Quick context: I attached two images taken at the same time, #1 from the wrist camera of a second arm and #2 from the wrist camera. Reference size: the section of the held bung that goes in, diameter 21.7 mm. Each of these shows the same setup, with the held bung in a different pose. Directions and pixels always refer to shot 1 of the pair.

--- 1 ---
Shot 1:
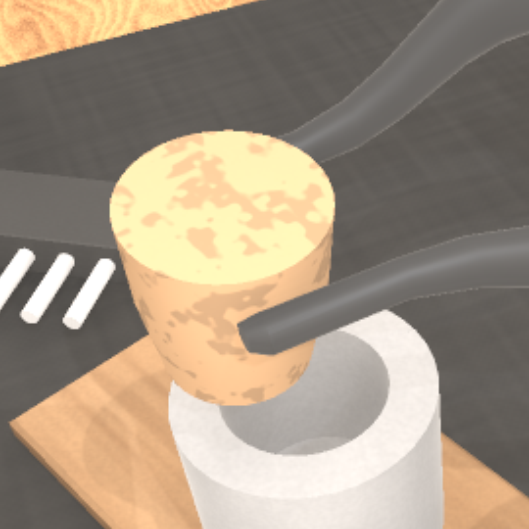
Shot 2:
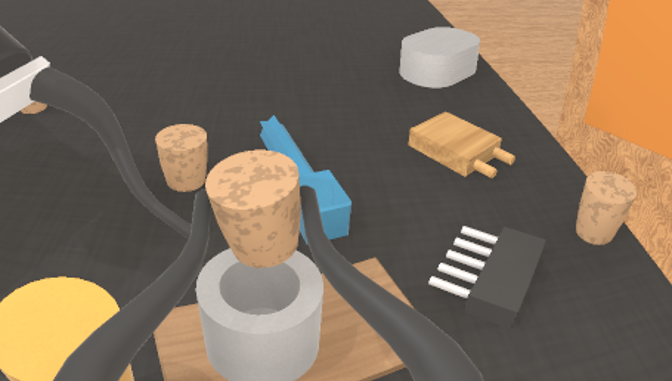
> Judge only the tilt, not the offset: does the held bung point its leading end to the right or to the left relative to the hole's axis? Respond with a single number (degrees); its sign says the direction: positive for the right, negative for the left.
-5

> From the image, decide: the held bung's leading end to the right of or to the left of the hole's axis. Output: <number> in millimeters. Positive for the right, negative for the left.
-6.9

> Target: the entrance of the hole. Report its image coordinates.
(304, 387)

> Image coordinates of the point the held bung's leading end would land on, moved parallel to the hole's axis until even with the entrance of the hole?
(250, 398)

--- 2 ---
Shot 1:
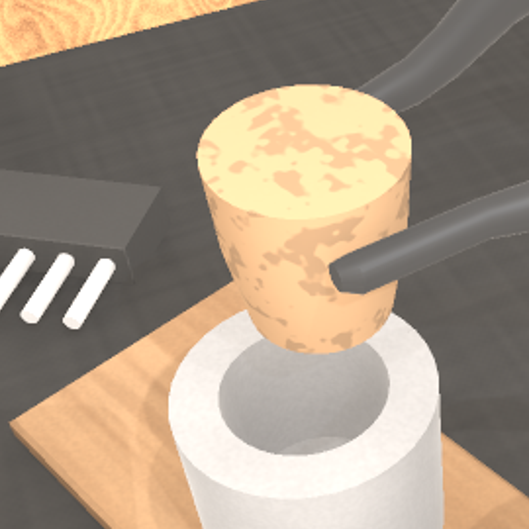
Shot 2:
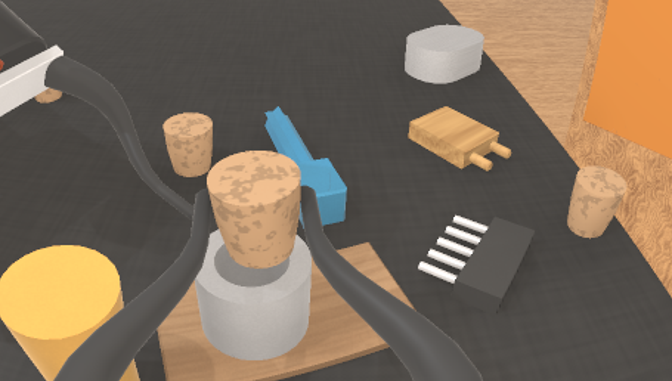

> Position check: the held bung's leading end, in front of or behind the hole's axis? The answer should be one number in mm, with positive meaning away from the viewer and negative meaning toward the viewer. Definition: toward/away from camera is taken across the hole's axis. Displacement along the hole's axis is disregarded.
4.3

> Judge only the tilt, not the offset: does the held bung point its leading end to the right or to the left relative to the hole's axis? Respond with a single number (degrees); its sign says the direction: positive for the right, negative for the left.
-1

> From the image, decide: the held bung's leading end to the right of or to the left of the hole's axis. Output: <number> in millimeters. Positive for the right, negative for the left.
3.8

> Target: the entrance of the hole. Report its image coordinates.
(304, 387)

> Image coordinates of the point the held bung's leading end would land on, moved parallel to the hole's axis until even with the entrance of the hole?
(329, 359)

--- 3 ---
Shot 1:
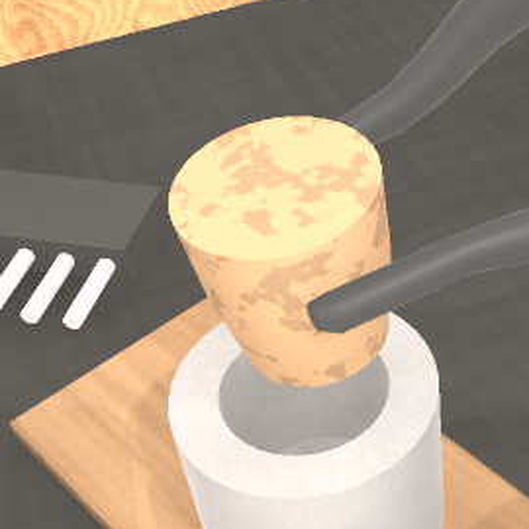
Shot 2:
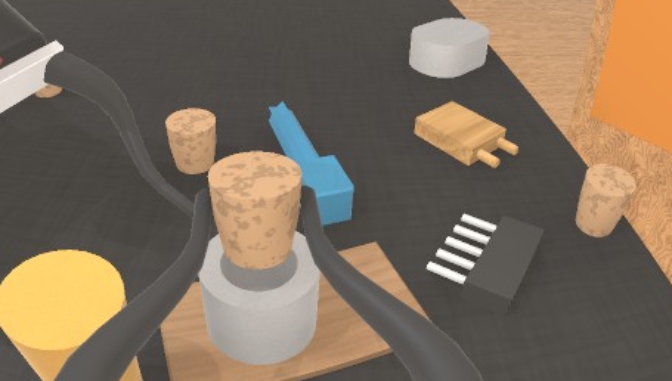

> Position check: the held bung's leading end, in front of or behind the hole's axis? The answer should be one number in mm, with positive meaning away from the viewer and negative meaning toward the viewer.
0.9

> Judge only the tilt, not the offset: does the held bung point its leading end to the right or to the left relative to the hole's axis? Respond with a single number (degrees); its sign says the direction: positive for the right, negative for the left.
5

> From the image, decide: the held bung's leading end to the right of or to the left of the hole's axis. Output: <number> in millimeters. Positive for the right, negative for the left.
2.7

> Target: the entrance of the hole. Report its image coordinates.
(304, 387)

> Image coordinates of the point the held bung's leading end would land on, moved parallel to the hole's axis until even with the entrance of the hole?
(324, 379)

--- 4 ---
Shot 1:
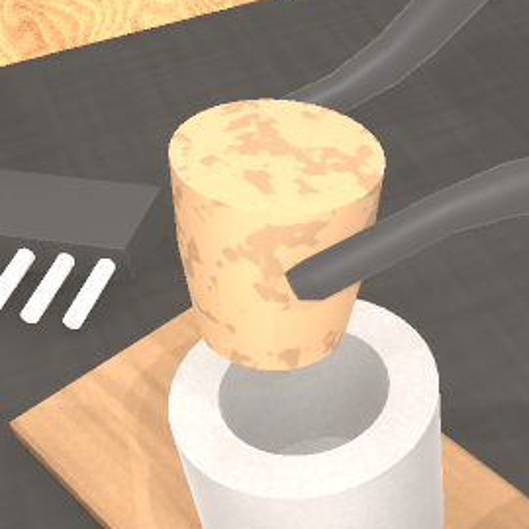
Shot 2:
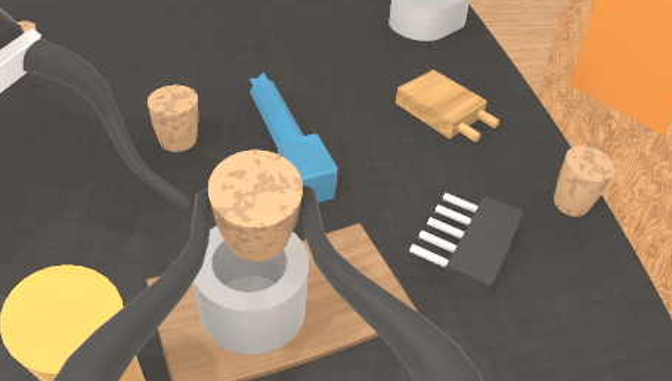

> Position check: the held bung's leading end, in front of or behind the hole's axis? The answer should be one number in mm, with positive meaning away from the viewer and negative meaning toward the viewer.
1.9

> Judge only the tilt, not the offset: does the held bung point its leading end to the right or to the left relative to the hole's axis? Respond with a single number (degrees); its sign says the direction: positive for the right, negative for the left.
-10

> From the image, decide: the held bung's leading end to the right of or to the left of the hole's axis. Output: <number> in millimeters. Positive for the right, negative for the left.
-2.3

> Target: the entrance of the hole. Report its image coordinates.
(304, 387)

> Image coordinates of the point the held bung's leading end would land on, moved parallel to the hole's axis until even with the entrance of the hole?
(284, 380)

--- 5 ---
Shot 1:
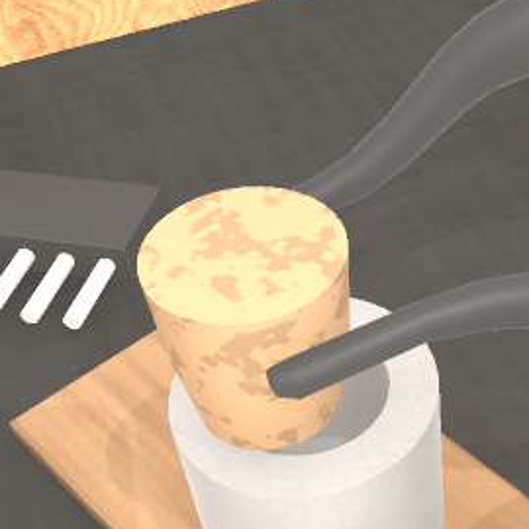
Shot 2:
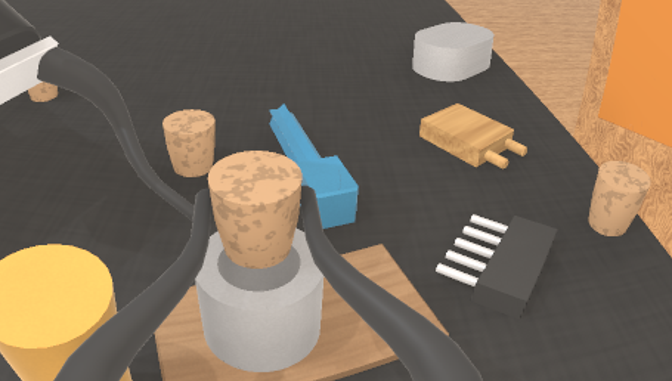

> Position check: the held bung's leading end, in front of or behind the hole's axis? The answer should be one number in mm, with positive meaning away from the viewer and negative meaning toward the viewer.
-1.6

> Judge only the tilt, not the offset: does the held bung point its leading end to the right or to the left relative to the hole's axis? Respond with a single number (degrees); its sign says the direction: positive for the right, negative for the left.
-1

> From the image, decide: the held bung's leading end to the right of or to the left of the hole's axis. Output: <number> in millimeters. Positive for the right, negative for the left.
-4.3

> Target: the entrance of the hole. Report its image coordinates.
(304, 387)

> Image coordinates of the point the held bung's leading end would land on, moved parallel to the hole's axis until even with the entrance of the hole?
(272, 403)
